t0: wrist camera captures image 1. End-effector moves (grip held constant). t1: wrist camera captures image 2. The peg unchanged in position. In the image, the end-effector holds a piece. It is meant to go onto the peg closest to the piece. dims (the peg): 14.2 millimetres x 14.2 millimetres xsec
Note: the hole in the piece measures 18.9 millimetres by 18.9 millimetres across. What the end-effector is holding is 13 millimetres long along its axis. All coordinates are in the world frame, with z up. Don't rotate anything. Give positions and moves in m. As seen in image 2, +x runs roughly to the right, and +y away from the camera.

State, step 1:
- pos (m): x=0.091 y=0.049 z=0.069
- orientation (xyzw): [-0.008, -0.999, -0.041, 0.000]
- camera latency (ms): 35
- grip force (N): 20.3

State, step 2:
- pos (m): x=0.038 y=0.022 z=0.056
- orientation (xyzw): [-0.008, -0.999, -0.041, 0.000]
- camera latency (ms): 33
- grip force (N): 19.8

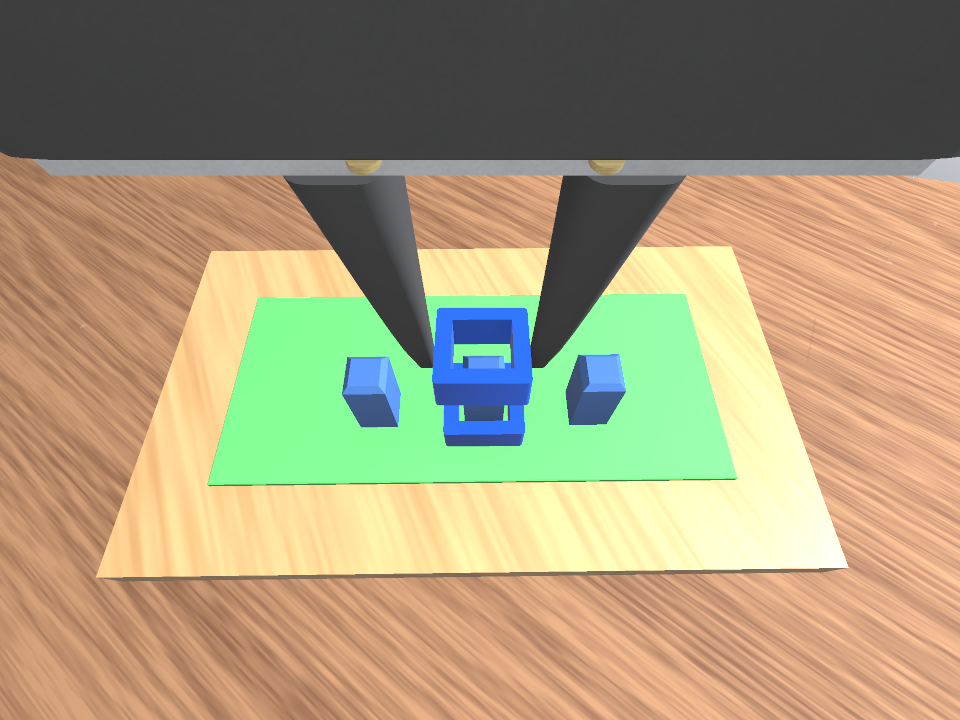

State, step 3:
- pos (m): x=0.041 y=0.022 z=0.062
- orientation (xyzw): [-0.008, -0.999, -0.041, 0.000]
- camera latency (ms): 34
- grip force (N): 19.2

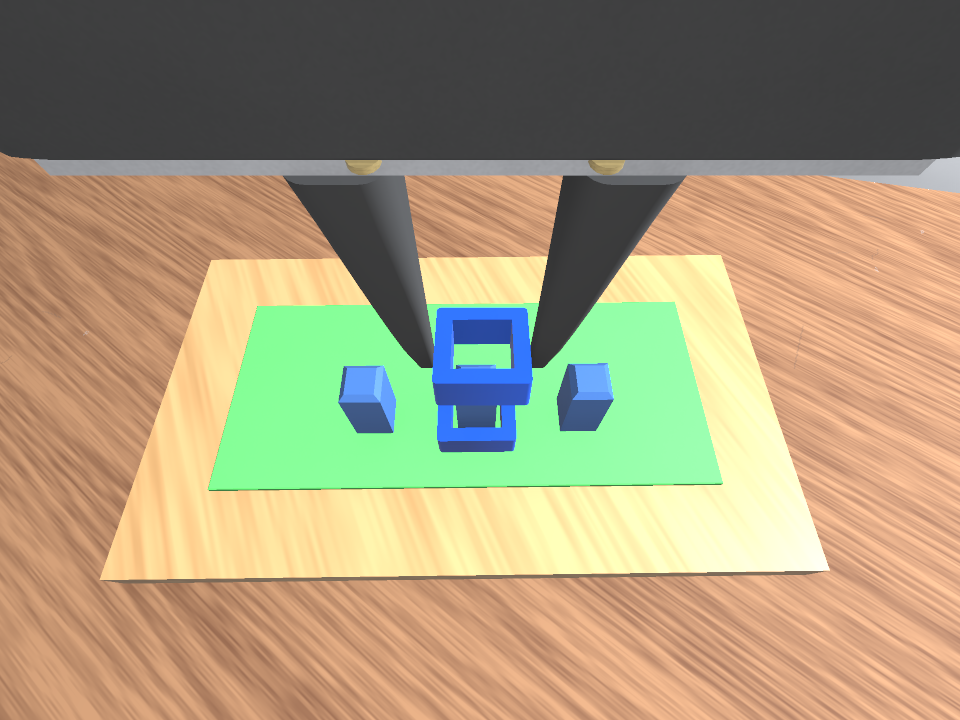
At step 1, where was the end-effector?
x=0.091 y=0.049 z=0.069
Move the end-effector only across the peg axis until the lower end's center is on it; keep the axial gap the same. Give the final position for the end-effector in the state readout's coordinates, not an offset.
x=0.039 y=0.022 z=0.062
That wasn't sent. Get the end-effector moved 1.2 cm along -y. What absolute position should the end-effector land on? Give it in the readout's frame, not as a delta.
x=0.041 y=0.010 z=0.062
